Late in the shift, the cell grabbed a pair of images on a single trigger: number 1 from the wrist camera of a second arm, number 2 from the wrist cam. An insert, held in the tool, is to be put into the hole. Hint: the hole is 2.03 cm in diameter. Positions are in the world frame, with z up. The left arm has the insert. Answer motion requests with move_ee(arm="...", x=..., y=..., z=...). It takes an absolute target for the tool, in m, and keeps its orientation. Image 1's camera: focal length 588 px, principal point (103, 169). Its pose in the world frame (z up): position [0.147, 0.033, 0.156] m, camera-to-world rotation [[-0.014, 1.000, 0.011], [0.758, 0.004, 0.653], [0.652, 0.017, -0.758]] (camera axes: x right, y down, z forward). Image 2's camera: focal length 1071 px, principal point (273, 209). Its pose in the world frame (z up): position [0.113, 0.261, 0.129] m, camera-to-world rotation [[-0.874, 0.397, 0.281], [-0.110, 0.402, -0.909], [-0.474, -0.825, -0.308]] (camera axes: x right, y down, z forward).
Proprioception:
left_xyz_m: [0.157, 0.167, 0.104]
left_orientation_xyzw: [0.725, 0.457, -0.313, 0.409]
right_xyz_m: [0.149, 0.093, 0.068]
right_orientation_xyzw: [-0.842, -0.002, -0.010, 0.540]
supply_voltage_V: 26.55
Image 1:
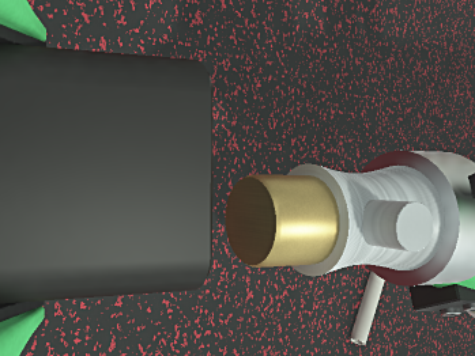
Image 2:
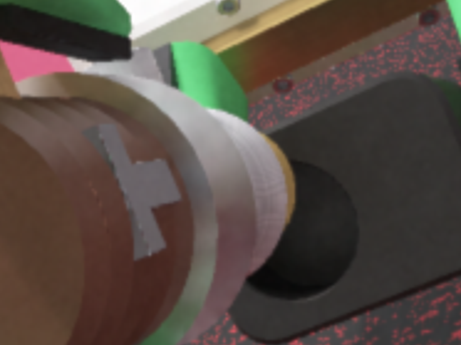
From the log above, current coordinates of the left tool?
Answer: [0.157, 0.167, 0.104]
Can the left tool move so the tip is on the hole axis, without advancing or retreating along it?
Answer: move_ee(arm="left", x=0.156, y=0.170, z=0.096)
